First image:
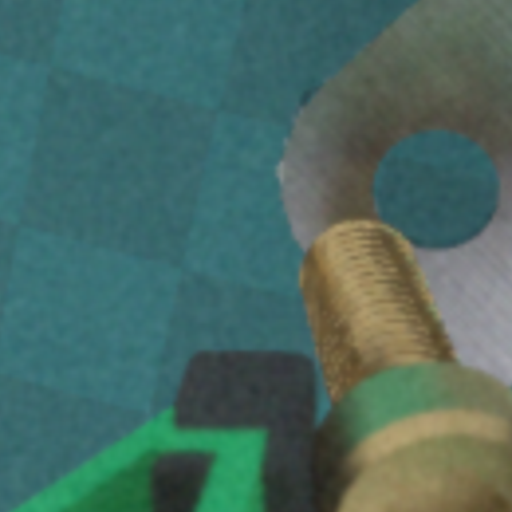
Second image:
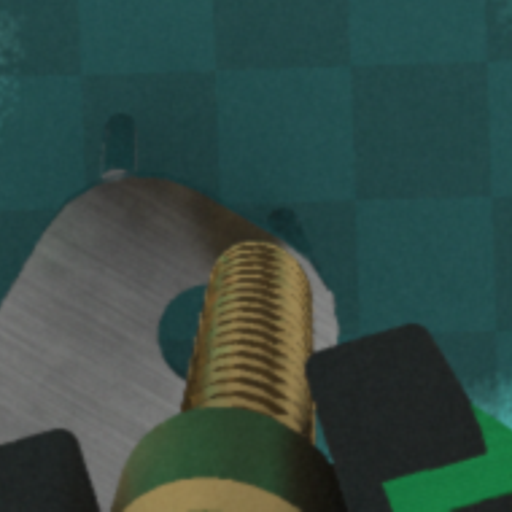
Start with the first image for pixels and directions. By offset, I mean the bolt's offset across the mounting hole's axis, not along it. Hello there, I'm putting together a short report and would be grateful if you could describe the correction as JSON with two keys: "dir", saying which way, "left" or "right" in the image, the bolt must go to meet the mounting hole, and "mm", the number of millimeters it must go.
{"dir": "right", "mm": 7.3}
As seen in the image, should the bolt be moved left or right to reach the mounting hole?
Right
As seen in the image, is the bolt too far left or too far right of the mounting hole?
Too far left
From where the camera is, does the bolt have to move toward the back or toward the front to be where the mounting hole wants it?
front
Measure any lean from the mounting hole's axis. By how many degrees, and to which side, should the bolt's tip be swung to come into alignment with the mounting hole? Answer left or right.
11 degrees, right
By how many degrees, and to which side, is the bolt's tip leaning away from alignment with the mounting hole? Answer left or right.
11 degrees, left
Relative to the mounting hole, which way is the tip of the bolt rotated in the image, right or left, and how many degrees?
Left, 11 degrees
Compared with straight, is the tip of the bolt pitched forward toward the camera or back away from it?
The tip is pitched forward toward the camera.
